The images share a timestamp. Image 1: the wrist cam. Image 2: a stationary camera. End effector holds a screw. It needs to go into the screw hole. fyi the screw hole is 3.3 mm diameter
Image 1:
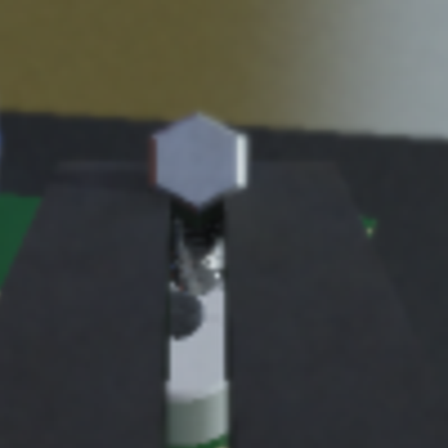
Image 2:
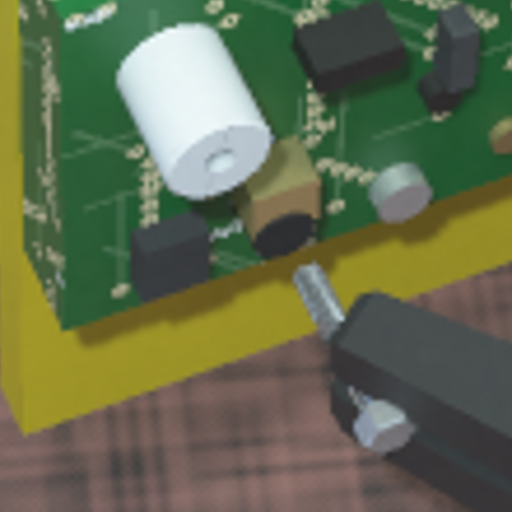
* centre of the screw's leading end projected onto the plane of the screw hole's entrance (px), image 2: [239, 146]
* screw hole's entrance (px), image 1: [177, 313]
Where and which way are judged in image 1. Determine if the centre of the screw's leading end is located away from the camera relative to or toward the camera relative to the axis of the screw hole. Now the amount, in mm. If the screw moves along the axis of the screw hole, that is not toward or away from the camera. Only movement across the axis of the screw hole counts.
toward, 2.1 mm
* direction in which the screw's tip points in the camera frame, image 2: [-0.40, -0.64, 0.66]
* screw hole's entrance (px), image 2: [220, 161]
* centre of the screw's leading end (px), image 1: [197, 272]
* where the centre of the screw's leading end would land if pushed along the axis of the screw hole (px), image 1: [197, 346]
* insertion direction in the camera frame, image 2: [-0.40, -0.64, 0.66]
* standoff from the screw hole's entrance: 15.5 mm
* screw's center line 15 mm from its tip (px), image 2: [374, 403]
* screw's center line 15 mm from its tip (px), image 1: [197, 185]
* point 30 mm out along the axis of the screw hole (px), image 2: [351, 415]
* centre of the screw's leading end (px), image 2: [306, 273]
